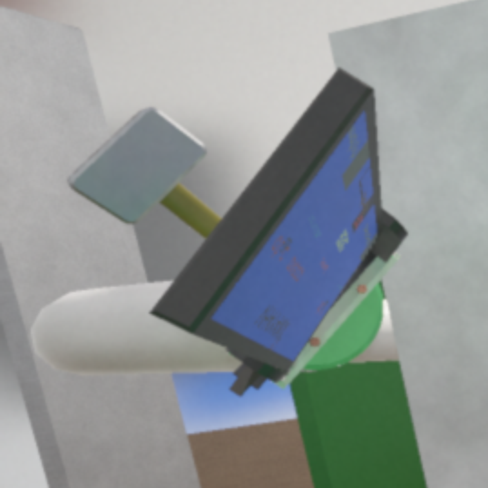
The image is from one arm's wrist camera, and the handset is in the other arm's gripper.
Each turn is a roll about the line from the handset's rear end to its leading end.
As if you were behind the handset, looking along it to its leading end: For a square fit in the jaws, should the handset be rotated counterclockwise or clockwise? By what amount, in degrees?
Counterclockwise, 8 degrees
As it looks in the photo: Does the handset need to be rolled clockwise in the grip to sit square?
Yes
